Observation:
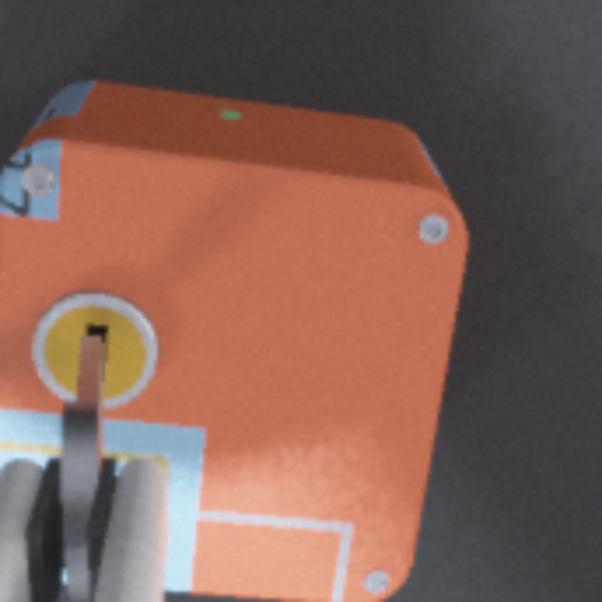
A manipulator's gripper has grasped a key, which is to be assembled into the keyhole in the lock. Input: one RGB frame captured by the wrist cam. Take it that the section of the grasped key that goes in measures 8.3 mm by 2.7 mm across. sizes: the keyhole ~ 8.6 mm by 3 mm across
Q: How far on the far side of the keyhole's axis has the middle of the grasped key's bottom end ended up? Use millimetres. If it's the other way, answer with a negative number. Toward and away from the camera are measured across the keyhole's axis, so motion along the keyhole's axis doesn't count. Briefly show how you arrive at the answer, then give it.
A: Leading end at (93, 357), keyhole at (95, 353)
Gap along the axis ≈ 3.7 mm
Pushed straight in, it lands at (95, 348)
Its miss has a component of 5.3 px toward the camera
Scale that way ≈ 6.6 px/mm
Offset = 5.3 / 6.6 = 0.8 mm
=> -0.8
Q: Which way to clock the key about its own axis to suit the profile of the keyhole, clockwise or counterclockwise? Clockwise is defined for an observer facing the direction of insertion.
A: clockwise
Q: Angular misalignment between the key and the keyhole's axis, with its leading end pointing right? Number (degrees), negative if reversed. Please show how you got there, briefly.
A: Leading end at (93, 357)
50 mm back along its center line: (84, 525)
If it were straight, that would be at (46, 522)
The difference has a component of 37.0 px right
At about 9.64 px/mm, that's 37.0 / 9.64 = 3.8 mm
Its tail end leans asin(3.8 / 50) = 4° that way, so its leading end points left
=> -4
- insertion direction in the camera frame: [-0.10, -0.44, 0.89]
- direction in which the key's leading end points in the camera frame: [-0.18, -0.44, 0.88]
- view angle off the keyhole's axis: 21°
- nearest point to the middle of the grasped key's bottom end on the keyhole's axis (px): (92, 362)
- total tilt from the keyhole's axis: 4°
